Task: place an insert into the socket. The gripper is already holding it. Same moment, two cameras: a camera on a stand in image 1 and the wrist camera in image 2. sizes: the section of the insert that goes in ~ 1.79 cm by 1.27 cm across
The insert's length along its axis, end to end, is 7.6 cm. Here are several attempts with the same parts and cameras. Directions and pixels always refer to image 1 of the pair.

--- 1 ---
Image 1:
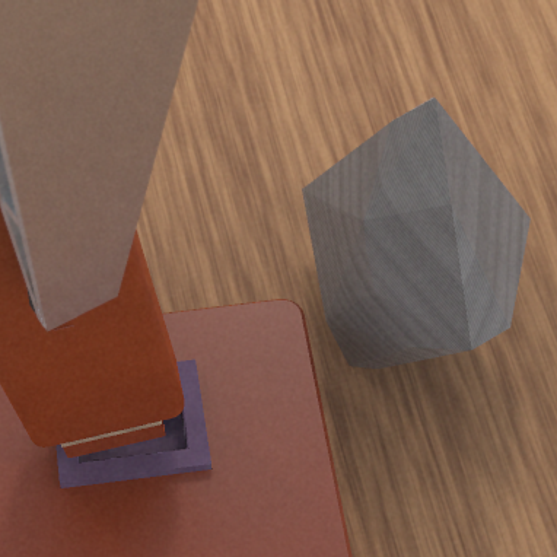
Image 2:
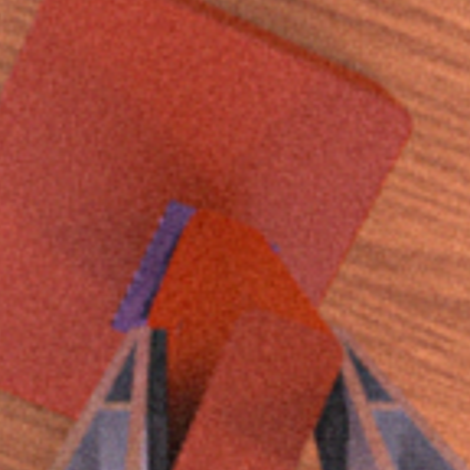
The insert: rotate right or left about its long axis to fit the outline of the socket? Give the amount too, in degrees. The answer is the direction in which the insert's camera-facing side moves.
3° left
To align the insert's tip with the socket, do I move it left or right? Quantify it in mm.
2.9 mm right
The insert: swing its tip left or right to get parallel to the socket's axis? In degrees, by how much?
7° left

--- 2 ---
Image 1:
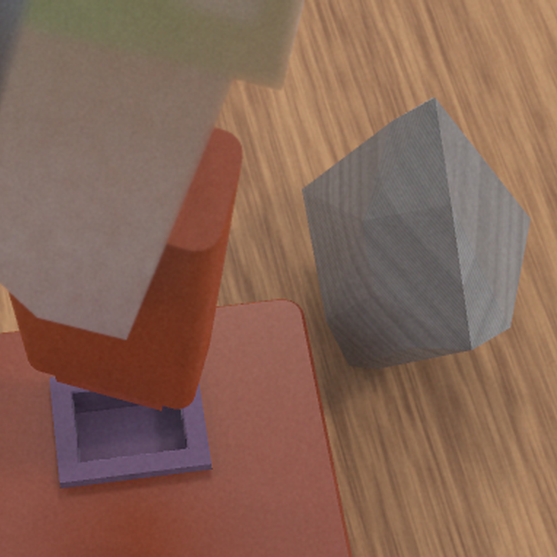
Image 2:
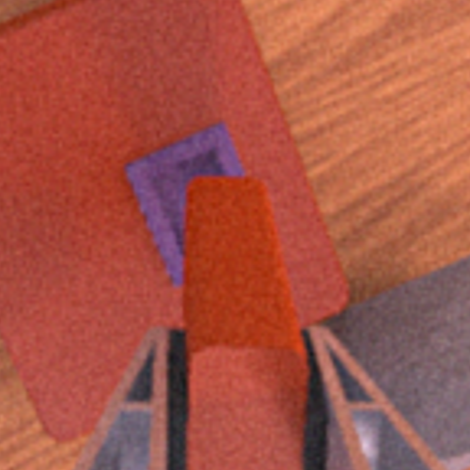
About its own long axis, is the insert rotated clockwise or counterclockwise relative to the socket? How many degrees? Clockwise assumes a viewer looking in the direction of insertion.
23° clockwise
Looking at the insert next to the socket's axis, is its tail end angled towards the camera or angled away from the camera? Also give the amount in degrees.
16° towards
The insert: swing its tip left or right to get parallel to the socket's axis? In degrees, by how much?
1° right

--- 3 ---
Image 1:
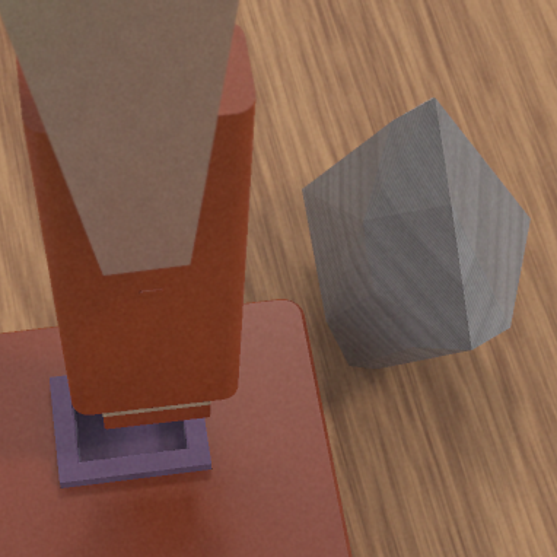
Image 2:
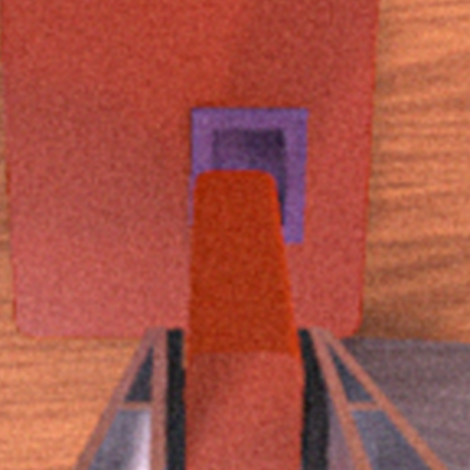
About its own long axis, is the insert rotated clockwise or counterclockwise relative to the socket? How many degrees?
0°
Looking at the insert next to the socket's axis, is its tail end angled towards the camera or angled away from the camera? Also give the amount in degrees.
1° towards
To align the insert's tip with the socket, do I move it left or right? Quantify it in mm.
4.8 mm left
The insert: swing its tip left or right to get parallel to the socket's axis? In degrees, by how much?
1° right

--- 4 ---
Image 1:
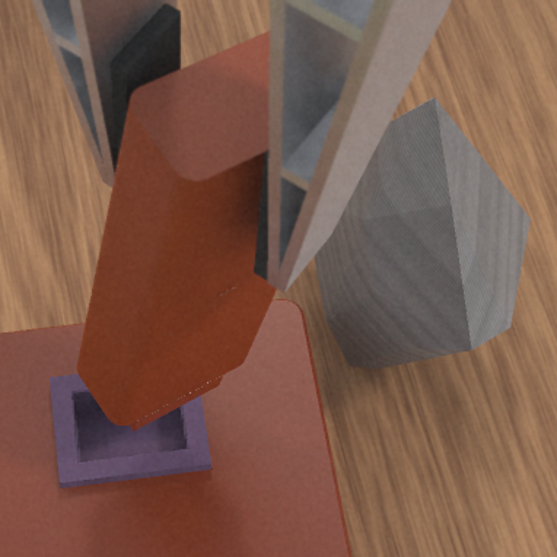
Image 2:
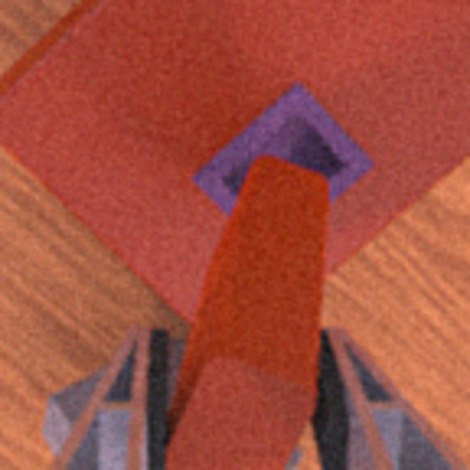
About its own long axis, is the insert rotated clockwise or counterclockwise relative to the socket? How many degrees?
27° counterclockwise
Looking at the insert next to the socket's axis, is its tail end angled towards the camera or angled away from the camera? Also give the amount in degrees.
5° towards
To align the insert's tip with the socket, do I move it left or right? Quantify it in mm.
5.5 mm left
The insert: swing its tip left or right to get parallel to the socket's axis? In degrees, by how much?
11° right

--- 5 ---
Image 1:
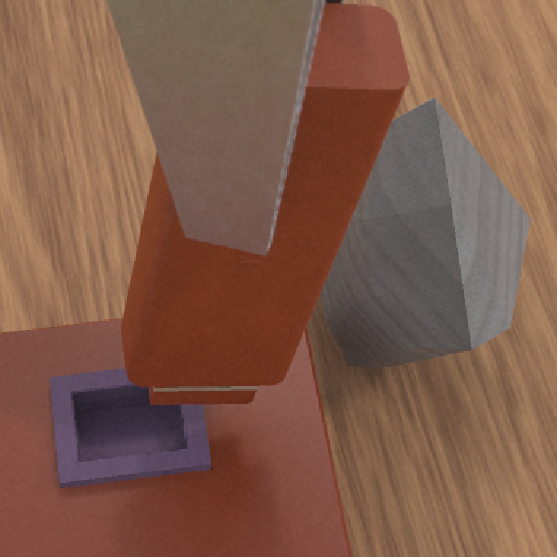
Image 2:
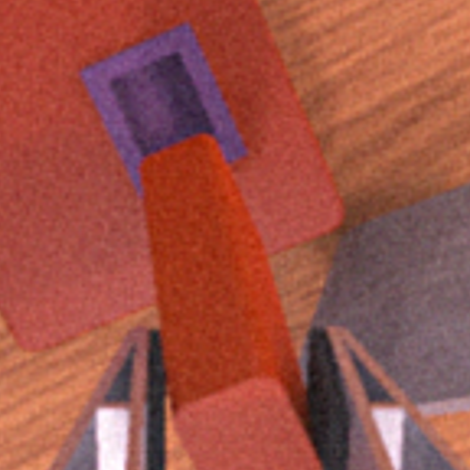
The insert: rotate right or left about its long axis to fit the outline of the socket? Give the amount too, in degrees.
1° right
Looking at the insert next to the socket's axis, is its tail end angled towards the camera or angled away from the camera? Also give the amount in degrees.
1° away
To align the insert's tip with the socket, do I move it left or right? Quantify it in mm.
12.6 mm left
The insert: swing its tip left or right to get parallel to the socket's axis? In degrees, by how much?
11° right
